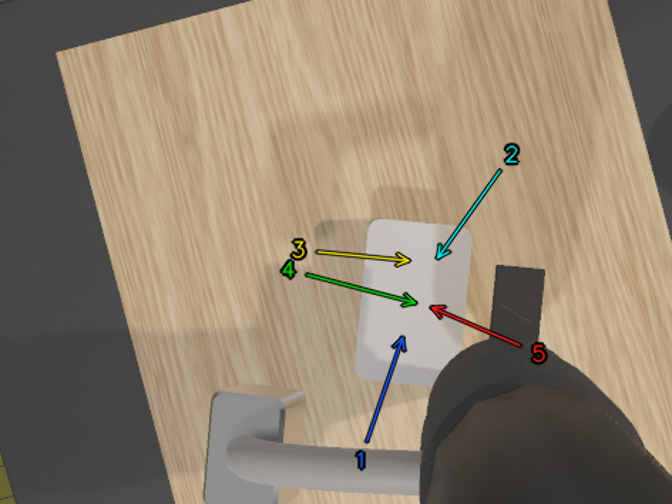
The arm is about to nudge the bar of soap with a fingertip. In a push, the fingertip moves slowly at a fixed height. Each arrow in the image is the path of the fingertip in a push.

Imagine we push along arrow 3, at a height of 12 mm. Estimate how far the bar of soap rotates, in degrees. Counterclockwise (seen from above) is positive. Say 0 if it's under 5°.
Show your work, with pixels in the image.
The push goes from (317, 251) to (408, 260).
In the image, it goes mostly right.
The center of mass is at (413, 301).
The push's line passes above the center of mass.
Pushing right, above the center of mass, turns it clockwise.
Answer: -21
